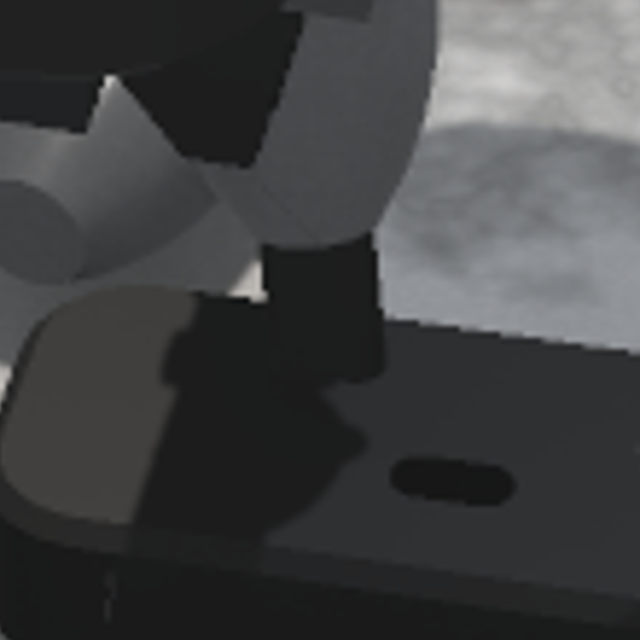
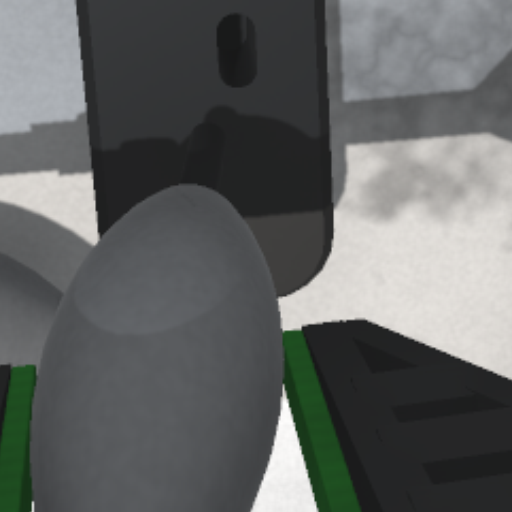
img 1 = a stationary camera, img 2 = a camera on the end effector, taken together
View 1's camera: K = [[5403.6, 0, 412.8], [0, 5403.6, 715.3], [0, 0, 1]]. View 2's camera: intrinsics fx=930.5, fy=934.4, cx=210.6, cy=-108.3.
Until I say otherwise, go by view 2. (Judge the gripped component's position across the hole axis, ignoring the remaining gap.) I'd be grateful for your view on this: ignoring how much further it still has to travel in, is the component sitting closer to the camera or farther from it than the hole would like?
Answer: farther

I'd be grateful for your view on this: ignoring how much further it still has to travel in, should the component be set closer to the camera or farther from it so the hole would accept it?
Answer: closer
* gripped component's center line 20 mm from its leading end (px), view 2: (173, 317)

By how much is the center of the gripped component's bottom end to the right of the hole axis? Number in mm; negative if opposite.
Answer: -5
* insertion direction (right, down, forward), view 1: [-0.02, 0.72, 0.70]
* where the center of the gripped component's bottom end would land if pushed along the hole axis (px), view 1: (329, 421)
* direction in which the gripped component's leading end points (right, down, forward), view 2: [0.12, -0.35, 0.93]
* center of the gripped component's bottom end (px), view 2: (206, 153)
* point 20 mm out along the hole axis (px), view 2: (261, 147)

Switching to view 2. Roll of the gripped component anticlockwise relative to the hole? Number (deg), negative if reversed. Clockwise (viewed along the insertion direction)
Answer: -10
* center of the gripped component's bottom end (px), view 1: (329, 367)

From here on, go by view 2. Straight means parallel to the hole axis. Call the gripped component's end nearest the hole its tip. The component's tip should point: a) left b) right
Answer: a

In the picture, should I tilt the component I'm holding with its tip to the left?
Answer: Yes
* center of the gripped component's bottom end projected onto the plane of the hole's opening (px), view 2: (204, 132)
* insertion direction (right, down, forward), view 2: [-0.07, -0.20, 0.98]
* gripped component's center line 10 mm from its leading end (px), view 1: (313, 216)
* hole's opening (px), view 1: (452, 481)

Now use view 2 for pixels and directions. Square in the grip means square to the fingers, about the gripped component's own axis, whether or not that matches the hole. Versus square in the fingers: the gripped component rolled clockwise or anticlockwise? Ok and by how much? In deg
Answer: 9° clockwise
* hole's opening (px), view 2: (237, 50)

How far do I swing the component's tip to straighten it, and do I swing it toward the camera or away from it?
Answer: 7°, away from the camera

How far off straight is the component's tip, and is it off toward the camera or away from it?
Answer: 7°, toward the camera
